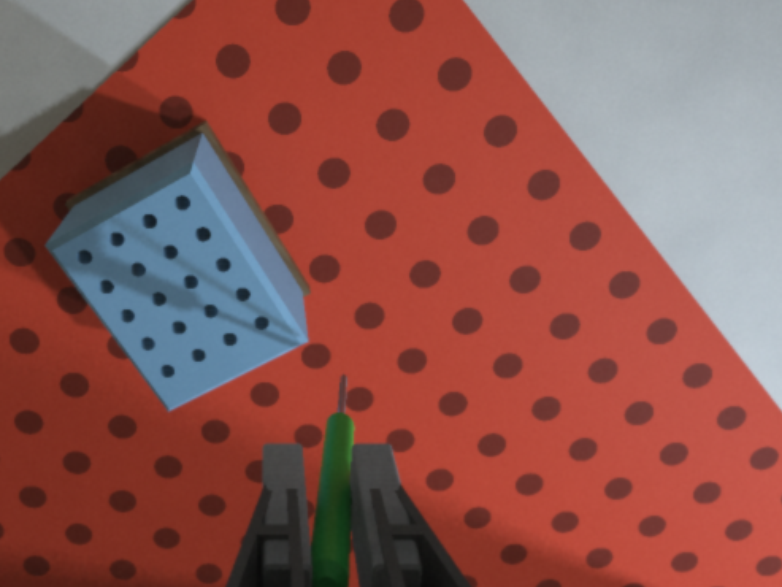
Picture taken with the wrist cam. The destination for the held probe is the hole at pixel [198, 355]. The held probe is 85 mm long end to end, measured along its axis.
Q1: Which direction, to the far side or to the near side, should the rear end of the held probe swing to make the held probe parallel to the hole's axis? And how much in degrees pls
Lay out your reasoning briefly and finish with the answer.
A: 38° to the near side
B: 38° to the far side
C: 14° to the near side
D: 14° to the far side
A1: Tip at (344, 374)
50 mm back along its center line: (336, 466)
If it were straight, that would be at (373, 522)
The difference has a component of 48.0 px to the near side
At about 3.85 px/mm, that's 48.0 / 3.85 = 12.5 mm
Its rear end leans asin(12.5 / 50) = 14° that way, so its tip points to the far side
So: D
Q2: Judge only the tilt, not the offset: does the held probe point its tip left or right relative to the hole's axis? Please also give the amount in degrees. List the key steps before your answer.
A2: Tip at (344, 374)
50 mm back along its center line: (336, 466)
If it were straight, that would be at (373, 522)
The difference has a component of 36.6 px left
At about 4.8 px/mm, that's 36.6 / 4.8 = 7.6 mm
Its rear end leans asin(7.6 / 50) = 9° that way, so its tip points right
So: 9° right
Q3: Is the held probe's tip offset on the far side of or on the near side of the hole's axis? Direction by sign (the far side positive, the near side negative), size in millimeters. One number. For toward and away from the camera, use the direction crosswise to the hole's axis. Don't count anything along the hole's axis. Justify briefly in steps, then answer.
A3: Tip at (344, 374), hole at (198, 355)
Gap along the axis ≈ 6.7 mm
Pushed straight in, it lands at (341, 360)
Its miss has a component of 7.9 px to the far side
Scale that way ≈ 2.94 px/mm
Offset = 7.9 / 2.94 = 2.7 mm
So: 2.7
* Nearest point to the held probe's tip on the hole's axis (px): (196, 369)
